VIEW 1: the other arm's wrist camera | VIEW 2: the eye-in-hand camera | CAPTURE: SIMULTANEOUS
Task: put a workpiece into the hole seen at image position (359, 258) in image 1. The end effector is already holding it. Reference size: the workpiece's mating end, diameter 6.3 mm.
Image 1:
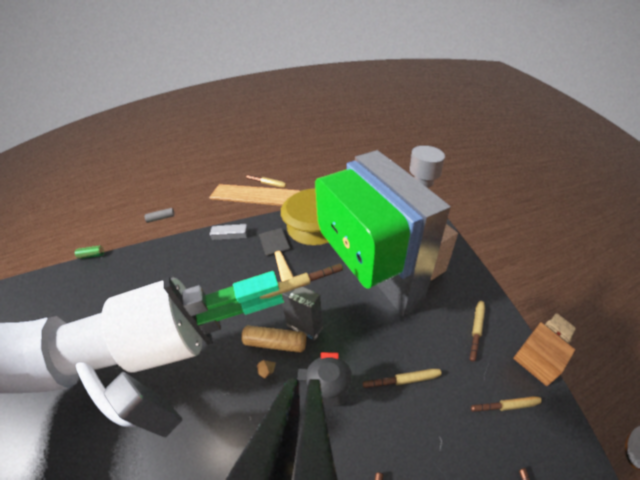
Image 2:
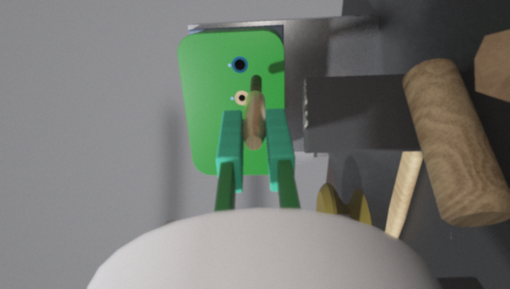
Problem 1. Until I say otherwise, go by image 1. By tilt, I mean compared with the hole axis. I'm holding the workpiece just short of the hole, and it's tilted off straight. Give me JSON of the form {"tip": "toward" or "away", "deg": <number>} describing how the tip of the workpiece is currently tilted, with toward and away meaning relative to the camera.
{"tip": "toward", "deg": 6}

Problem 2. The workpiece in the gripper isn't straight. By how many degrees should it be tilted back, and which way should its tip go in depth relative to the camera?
6°, tip away from the camera

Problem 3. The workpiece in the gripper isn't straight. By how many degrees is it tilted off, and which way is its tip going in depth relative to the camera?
6°, tip toward the camera

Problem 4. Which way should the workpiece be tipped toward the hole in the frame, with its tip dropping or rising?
rising

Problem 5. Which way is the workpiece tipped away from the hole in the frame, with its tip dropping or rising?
dropping

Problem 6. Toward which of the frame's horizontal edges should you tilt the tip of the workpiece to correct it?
Toward the top edge

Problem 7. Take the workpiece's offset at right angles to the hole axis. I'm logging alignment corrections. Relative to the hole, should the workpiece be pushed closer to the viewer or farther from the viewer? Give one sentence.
It should be pushed closer to the viewer.

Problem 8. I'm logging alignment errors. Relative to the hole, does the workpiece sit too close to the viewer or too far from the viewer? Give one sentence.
It sits too far from the viewer.

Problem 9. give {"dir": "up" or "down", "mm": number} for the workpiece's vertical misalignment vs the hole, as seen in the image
{"dir": "down", "mm": 1}

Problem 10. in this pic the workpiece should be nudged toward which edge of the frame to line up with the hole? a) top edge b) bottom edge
a

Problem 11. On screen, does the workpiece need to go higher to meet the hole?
Yes
